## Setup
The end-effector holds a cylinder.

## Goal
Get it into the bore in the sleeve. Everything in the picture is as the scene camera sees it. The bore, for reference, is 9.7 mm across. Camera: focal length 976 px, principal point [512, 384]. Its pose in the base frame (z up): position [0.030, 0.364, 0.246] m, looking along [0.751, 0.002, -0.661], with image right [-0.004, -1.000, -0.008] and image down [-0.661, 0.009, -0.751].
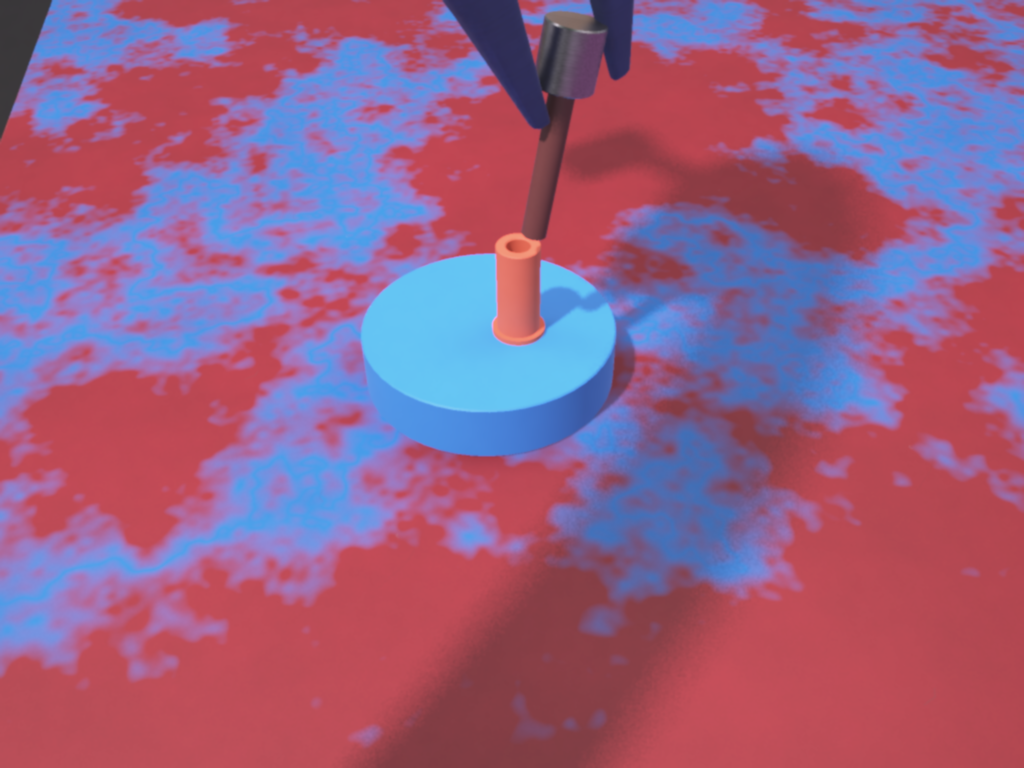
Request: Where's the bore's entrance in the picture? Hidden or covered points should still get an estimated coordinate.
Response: [518, 245]
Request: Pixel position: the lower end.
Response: [533, 235]
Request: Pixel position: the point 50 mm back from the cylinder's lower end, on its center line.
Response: [559, 104]
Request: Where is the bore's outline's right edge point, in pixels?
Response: [530, 245]
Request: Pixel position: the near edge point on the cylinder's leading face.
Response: [533, 240]
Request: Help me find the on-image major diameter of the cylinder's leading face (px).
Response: 22 px
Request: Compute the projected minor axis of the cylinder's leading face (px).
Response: 10 px
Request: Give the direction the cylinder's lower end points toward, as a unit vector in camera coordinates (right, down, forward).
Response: [-0.17, 0.80, 0.58]
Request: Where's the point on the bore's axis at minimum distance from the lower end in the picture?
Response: [518, 220]
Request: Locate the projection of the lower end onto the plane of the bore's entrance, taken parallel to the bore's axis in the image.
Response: [533, 260]
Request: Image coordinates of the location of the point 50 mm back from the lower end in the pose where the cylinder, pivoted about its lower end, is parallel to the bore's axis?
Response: [534, 107]
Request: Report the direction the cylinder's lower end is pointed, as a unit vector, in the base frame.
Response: [-0.09, 0.17, -0.98]
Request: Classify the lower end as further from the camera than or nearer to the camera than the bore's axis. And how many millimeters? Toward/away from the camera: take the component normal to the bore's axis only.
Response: nearer, 10.1 mm
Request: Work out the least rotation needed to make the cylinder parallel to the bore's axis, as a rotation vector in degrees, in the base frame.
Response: [-10, -5, 0]
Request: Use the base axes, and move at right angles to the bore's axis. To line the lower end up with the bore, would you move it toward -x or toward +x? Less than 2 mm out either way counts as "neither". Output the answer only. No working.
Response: +x
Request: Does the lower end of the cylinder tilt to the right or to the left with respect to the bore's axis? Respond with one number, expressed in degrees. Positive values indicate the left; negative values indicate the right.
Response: 10.0
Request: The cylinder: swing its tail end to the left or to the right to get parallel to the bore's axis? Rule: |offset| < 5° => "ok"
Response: left
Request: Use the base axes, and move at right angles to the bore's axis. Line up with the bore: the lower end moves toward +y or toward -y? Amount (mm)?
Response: +y, 5.5 mm
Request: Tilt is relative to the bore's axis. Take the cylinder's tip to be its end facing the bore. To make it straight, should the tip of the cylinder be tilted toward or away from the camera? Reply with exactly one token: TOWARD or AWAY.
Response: AWAY
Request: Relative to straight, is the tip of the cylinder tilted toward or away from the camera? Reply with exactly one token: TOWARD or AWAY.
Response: TOWARD
